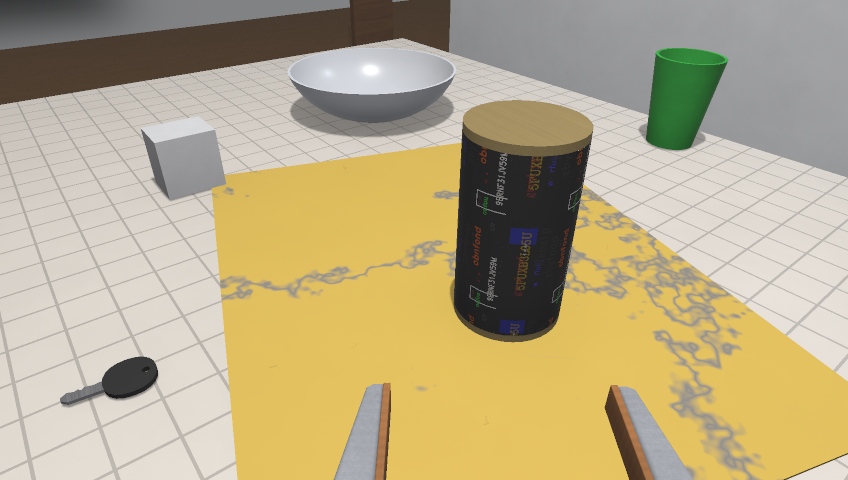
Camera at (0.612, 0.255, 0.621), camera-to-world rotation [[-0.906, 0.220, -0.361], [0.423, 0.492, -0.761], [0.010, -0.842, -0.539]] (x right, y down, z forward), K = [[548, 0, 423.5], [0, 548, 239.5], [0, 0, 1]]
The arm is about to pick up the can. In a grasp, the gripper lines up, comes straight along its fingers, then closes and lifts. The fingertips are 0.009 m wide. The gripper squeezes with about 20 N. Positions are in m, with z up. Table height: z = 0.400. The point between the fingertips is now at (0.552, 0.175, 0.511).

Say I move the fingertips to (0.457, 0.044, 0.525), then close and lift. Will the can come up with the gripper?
No.
